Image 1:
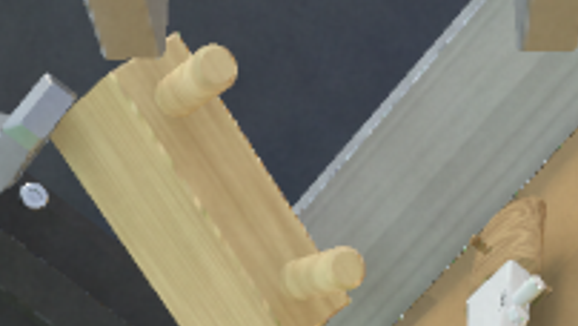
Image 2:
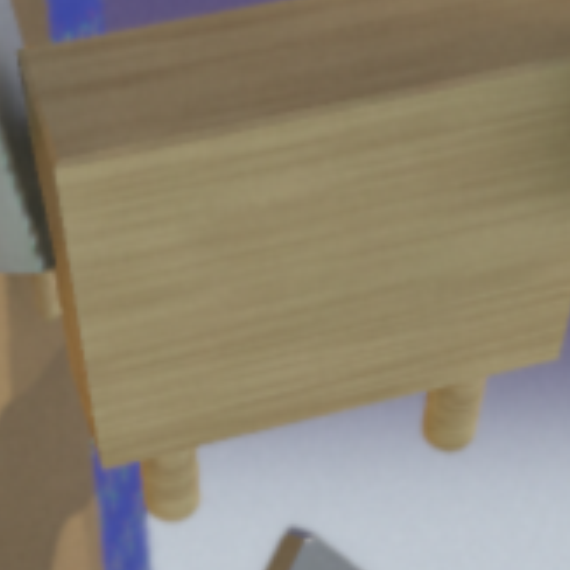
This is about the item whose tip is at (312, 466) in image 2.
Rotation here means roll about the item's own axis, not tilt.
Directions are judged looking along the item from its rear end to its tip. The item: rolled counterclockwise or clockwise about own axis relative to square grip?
counterclockwise
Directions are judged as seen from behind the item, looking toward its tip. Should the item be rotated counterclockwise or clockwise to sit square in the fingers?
clockwise
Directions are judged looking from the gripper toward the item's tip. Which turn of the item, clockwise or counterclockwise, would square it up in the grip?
clockwise
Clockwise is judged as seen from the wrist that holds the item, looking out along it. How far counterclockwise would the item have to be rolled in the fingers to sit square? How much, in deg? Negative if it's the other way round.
-18
